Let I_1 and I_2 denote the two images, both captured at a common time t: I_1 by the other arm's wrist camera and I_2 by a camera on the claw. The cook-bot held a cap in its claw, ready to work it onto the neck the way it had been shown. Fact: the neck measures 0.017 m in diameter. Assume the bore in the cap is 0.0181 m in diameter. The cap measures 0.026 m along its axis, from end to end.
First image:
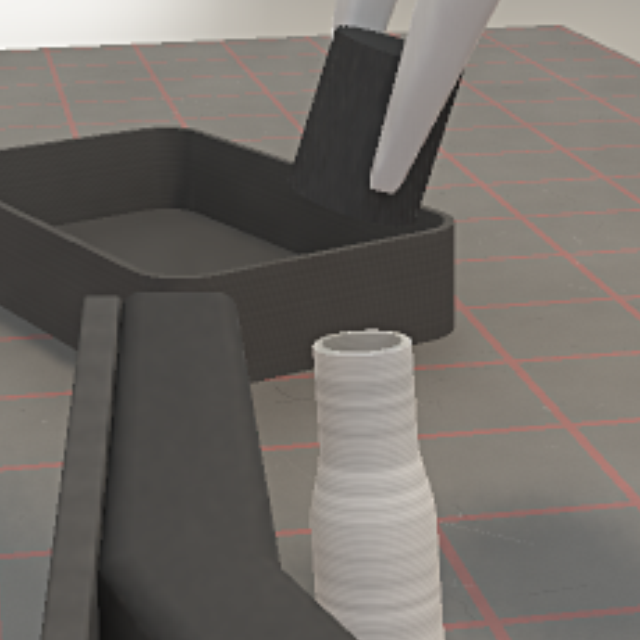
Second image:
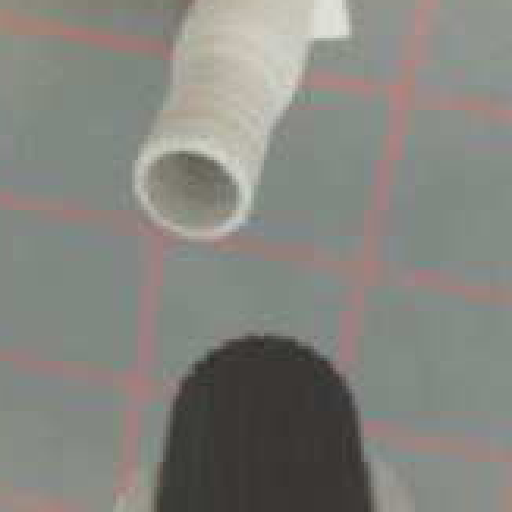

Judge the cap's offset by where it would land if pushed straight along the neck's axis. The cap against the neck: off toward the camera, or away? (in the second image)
away
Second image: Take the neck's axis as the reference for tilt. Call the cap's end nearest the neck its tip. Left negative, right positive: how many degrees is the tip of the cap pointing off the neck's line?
-6°
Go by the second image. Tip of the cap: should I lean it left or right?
Right.
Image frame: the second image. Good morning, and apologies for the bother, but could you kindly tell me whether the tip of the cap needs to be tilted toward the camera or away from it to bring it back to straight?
Toward
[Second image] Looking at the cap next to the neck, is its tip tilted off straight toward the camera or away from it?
Its tip is tilted off away from the camera.
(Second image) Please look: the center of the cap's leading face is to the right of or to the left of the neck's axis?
right
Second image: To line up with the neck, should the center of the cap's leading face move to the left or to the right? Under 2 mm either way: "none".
left
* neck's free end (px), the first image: [362, 341]
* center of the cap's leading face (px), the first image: [351, 201]
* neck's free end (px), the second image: [191, 191]
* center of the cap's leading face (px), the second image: [263, 428]
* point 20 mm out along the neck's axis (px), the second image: [148, 311]
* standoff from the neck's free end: 27.3 mm
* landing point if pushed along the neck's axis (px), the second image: [300, 241]
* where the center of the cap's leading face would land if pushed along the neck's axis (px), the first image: [361, 366]
